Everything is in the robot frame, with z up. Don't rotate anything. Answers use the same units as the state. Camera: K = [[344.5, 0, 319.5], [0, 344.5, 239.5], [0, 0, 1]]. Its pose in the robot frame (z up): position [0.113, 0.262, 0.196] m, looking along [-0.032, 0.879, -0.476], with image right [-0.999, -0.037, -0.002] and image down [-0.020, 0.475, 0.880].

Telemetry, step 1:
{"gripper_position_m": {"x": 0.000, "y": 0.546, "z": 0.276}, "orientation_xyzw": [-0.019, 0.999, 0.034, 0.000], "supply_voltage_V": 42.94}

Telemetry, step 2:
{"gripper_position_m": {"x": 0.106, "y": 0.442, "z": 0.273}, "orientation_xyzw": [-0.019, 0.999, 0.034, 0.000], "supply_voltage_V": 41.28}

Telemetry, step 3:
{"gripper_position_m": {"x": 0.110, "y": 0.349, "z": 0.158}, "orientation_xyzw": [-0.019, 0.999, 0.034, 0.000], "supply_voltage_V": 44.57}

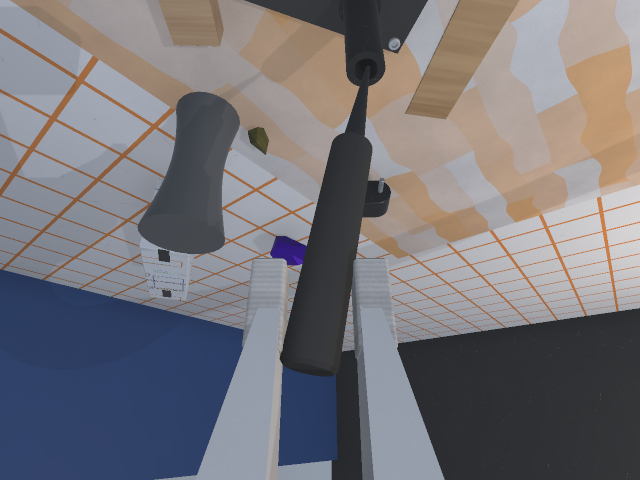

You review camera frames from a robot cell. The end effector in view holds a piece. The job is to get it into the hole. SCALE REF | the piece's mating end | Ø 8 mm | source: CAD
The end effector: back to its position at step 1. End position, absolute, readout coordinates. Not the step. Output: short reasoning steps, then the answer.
Now at {"x": 0.110, "y": 0.349, "z": 0.158}
Move by {"x": -0.110, "y": 0.197, "z": 0.118}
x: 0.110 - 0.110 = 0.000
y: 0.349 + 0.197 = 0.546
z: 0.158 + 0.118 = 0.276
Answer: {"x": 0.000, "y": 0.546, "z": 0.276}
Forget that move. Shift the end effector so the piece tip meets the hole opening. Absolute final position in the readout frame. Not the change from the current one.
{"x": 0.110, "y": 0.354, "z": 0.153}
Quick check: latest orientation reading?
[-0.019, 0.999, 0.034, 0.000]
